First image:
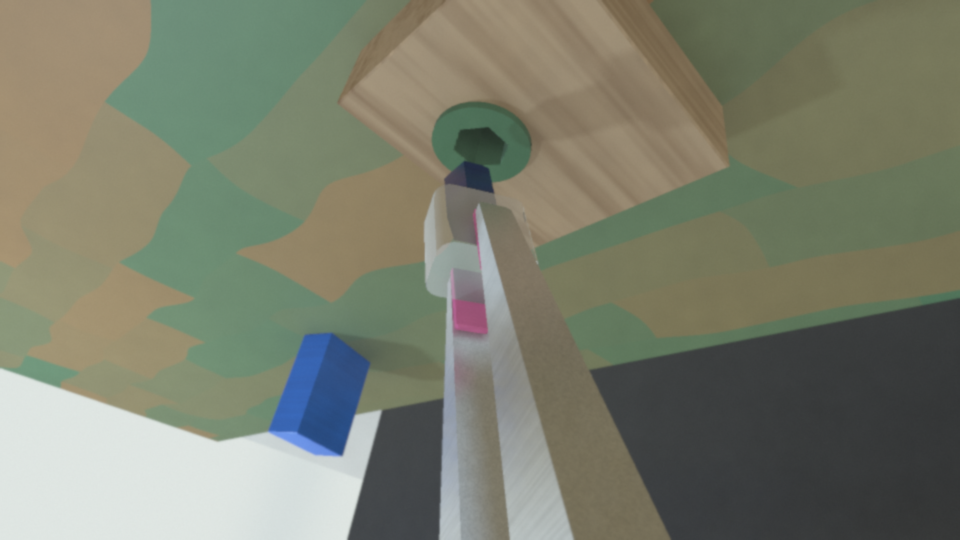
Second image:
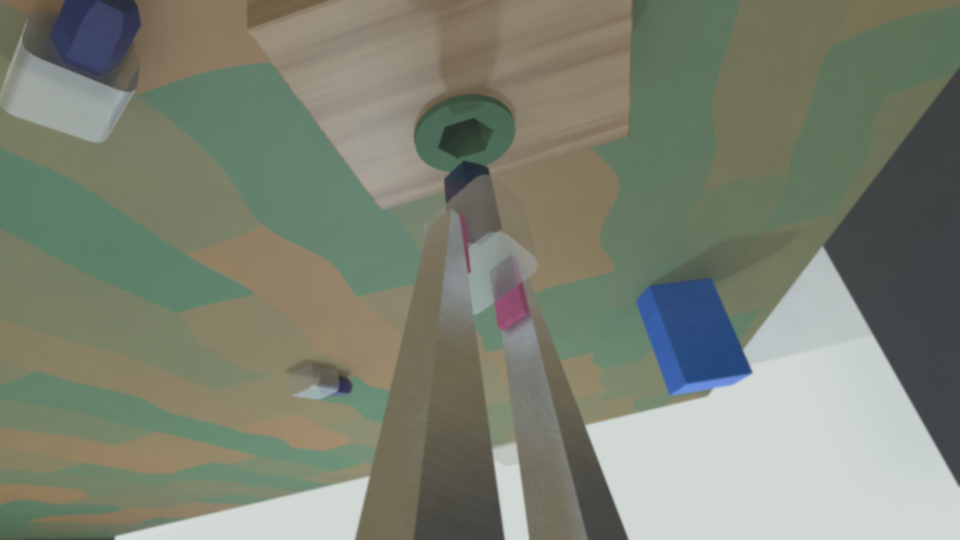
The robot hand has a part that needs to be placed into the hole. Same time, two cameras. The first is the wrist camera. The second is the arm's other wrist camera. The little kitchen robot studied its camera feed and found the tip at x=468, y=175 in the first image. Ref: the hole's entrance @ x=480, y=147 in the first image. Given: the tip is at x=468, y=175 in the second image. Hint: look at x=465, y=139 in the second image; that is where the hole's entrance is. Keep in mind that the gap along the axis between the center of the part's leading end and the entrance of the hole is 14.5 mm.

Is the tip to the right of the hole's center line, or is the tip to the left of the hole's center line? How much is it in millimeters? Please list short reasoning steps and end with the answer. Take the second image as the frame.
Tip at x=468, y=175, hole at x=465, y=139
Gap along the axis ≈ 14.5 mm
Pushed straight in, it lands at x=460, y=142
Its miss has a component of 5.7 px left
Scale that way ≈ 2.93 px/mm
Offset = 5.7 / 2.93 = 1.9 mm
So: 1.9 mm left
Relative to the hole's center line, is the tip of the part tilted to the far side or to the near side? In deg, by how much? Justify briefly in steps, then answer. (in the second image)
If it were straight, the part would be seen about 53° from end-on
It's seen about 32° from end-on
Its tail end leans 53 - 32 = 21° to the near side, so its tip points to the far side
So: 21° to the far side
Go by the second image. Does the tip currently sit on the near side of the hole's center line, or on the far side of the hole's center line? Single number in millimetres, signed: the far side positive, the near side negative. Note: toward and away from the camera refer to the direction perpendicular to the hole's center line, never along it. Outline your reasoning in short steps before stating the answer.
The second image: tip at x=468, y=175, hole at x=465, y=139
The first image: tip at x=468, y=175, hole at x=480, y=147
Let g be the gap along the axis, d the offset away from the second image's camera, and s the offset to the right in the second image
s ≈ -1.9 mm
In the second image it looks 11.4 mm out along the axis: 0.75 g + 0.66 d = 11.4
In the first image it looks -2.0 mm across the axis (right is positive): -0.66 d + 0.75 s = -2.0
Solving: g = 14.4 mm, d = 0.9 mm
So: 0.9
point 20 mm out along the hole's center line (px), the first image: x=470, y=191
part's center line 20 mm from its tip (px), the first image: x=473, y=211
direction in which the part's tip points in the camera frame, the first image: [-0.09, -0.66, 0.74]
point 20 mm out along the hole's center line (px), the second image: x=476, y=186
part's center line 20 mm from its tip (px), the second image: x=473, y=210
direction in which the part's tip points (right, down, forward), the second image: [-0.09, -0.66, 0.74]
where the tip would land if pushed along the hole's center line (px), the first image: x=475, y=145
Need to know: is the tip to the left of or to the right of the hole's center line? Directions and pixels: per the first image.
left
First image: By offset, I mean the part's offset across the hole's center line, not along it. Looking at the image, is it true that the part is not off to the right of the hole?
Yes
